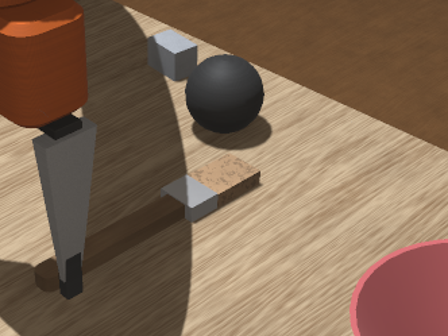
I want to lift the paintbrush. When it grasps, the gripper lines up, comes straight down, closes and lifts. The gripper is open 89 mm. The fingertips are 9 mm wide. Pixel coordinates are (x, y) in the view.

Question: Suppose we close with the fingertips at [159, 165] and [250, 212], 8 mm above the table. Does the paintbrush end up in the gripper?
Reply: Yes
